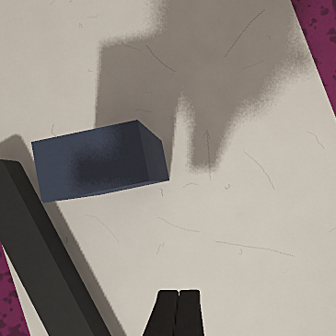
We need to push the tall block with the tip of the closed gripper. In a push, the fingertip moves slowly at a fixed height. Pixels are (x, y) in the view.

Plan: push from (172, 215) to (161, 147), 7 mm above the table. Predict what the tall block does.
It slides, and turns counterclockwise by about 50° (seen from above).
